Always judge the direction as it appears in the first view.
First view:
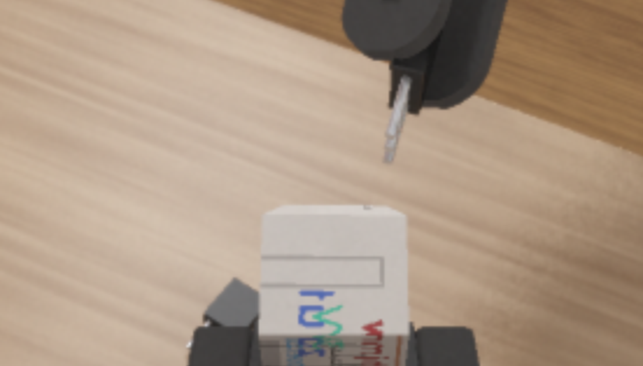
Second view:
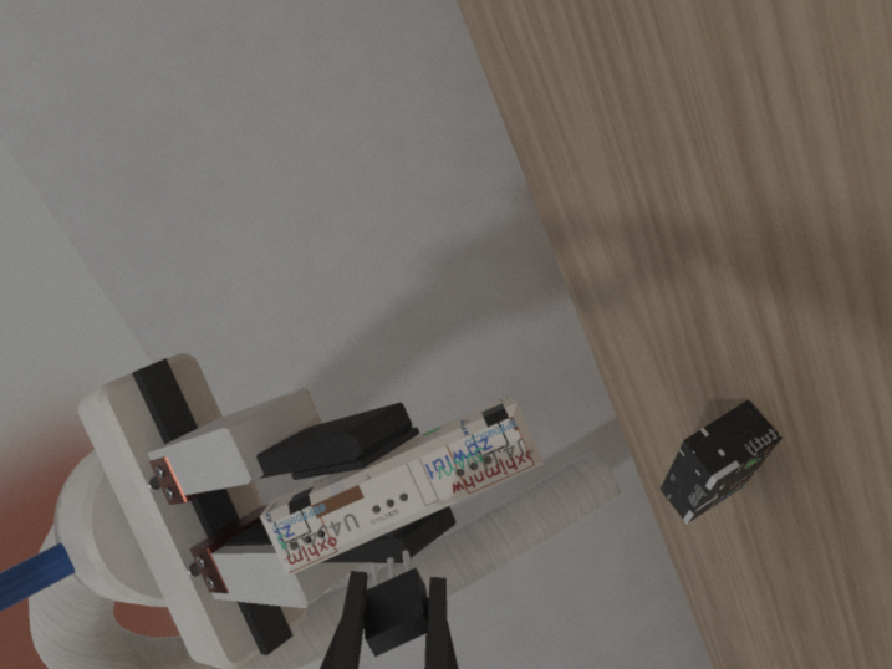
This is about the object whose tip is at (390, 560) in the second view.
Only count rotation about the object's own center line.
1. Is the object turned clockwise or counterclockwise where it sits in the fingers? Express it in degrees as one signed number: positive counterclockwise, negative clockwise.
-28
